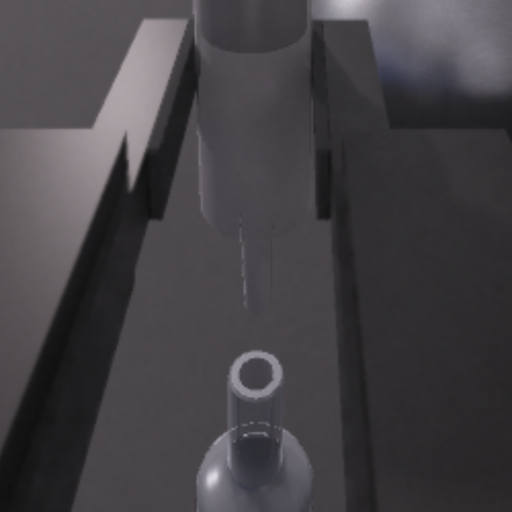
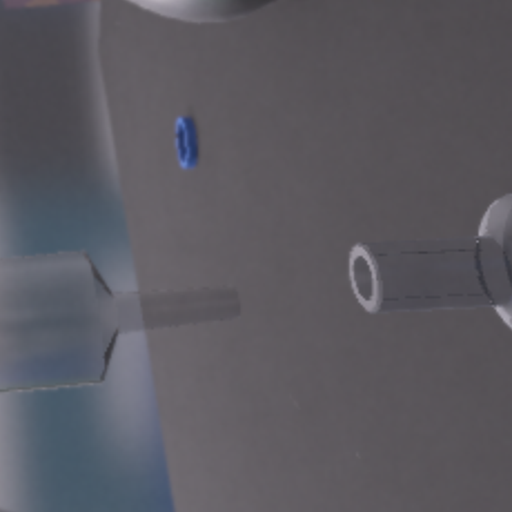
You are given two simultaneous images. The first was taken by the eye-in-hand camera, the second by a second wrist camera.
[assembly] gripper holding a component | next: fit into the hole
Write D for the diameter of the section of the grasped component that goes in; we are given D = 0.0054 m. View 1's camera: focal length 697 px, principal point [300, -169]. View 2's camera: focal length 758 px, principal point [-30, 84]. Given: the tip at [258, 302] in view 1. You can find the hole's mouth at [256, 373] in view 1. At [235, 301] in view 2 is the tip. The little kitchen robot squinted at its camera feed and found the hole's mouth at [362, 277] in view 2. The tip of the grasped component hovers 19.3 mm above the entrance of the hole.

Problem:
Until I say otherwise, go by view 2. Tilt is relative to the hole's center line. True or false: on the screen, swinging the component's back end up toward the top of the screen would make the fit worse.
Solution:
False

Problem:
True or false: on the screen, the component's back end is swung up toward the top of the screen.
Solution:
False

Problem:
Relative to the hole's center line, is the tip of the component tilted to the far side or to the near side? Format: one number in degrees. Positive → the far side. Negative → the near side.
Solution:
2

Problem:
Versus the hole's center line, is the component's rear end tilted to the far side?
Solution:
No

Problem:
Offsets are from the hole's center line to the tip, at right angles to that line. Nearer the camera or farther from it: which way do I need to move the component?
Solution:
Farther from it.

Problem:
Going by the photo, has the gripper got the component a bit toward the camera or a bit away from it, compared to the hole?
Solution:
A bit toward the camera, 5.1 mm.

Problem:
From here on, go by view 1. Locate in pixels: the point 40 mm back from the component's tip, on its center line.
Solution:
[254, 77]

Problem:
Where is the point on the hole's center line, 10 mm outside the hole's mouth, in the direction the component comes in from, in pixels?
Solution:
[256, 323]

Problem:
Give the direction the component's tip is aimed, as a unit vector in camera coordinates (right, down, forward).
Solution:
[0.00, 0.98, 0.21]

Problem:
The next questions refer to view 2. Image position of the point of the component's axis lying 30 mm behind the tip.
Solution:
[14, 322]

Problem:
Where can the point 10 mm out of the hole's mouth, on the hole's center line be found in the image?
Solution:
[290, 281]

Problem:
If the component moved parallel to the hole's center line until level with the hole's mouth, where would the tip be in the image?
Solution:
[382, 294]

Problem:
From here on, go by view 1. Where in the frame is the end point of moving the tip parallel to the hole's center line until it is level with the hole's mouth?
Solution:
[256, 405]
